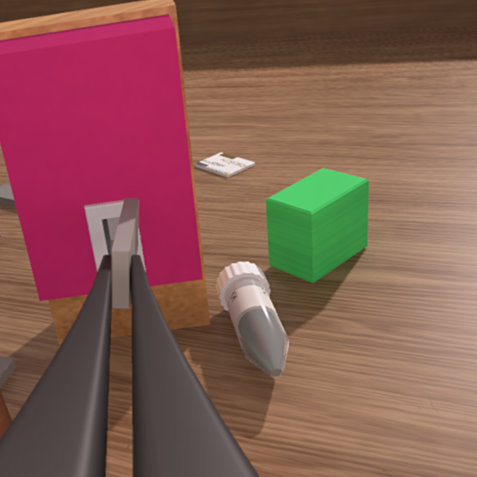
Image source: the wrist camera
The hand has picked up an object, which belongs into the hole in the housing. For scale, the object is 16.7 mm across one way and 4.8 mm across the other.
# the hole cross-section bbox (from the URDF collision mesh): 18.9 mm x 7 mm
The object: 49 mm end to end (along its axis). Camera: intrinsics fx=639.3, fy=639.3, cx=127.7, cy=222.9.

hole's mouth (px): (116, 241)
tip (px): (131, 221)
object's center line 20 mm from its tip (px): (127, 242)
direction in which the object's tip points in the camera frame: [0.06, -0.32, 0.95]
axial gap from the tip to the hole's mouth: 3 mm
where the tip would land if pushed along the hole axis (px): (131, 217)
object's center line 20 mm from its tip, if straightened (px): (132, 250)
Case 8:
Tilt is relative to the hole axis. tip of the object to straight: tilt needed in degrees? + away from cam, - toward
-8°
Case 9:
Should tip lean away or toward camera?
toward
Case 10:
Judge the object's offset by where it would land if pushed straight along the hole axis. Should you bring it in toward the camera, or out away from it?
Out away from it
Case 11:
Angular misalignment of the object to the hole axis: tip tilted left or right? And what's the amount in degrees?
4° right
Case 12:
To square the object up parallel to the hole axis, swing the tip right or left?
left
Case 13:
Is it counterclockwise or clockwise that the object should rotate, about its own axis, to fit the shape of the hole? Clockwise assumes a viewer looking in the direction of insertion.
counterclockwise
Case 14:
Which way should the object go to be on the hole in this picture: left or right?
left
